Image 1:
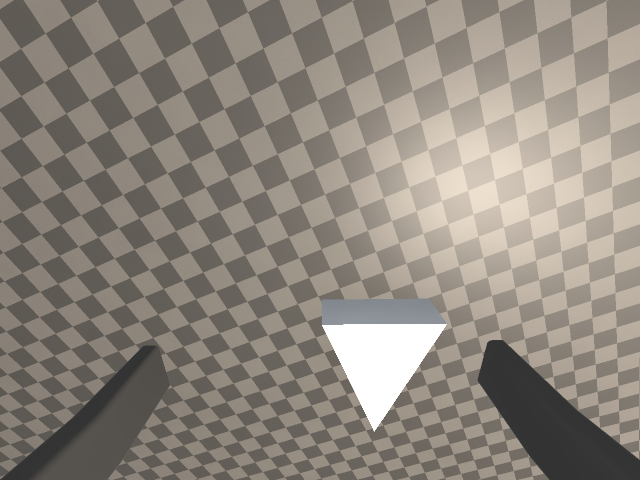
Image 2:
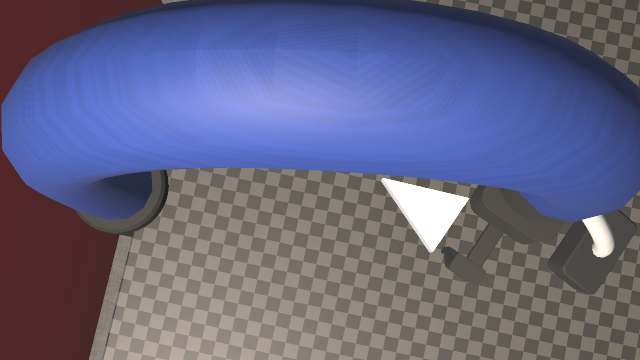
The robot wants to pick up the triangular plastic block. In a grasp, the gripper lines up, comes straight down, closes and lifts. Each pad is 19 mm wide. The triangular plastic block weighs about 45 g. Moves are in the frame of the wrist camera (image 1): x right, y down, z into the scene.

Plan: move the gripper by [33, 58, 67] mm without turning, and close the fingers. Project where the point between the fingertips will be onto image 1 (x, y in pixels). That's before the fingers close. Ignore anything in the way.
[375, 405]

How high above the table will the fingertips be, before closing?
12 mm

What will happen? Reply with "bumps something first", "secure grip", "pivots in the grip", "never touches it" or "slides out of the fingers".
secure grip

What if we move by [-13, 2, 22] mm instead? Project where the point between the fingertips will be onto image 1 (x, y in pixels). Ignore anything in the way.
[292, 343]

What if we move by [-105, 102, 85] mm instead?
[166, 452]

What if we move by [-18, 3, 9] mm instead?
[276, 360]

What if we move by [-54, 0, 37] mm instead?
[210, 327]
